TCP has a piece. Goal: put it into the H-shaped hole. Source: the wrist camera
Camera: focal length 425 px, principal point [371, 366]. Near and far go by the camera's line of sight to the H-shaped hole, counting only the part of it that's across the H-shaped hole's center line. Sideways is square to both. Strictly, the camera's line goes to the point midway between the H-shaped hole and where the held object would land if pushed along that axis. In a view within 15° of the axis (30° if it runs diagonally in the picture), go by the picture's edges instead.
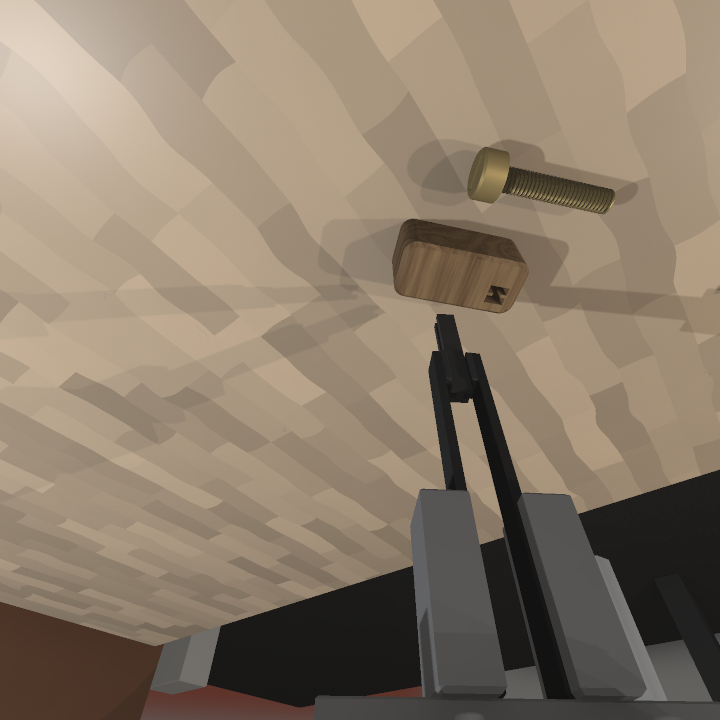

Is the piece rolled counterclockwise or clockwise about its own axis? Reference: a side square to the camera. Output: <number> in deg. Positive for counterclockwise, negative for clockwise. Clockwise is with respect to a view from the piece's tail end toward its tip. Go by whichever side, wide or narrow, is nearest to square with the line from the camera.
-20
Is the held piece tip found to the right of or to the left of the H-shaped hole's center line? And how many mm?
Left, 24.5 mm
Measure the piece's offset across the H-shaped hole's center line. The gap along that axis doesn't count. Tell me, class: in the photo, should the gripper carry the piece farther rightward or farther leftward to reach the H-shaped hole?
It should carry it farther rightward.
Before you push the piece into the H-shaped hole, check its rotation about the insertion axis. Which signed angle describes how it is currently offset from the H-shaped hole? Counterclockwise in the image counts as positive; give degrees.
+8°
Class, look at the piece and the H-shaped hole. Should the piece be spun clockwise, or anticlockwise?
clockwise
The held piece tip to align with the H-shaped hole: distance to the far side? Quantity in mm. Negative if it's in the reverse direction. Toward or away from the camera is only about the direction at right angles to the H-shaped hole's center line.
-0.8
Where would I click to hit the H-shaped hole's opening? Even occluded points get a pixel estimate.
[496, 295]
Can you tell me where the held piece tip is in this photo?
[443, 321]
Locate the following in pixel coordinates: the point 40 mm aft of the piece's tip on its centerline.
[457, 384]
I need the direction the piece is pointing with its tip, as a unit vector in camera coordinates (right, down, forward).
[0.00, -0.66, 0.75]
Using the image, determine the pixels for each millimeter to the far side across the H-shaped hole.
1.9
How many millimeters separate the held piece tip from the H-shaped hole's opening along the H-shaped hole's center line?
4.6 mm
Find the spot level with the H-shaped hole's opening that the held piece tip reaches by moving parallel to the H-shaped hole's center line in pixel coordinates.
[442, 315]
